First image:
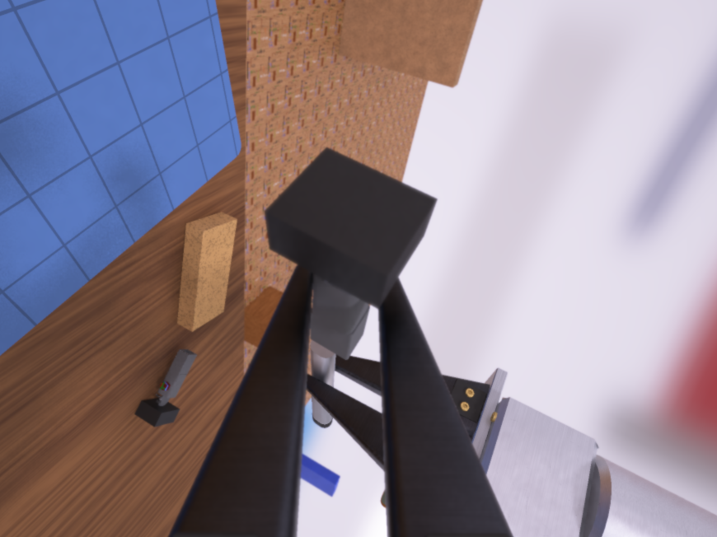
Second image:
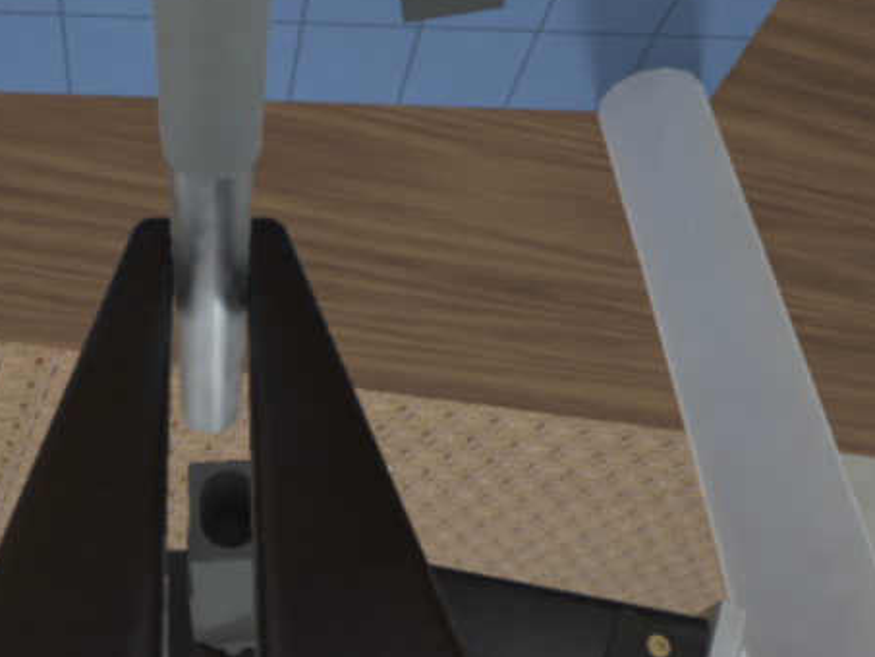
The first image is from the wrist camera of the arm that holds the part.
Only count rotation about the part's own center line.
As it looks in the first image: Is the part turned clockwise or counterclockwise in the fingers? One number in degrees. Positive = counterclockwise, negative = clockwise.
-30
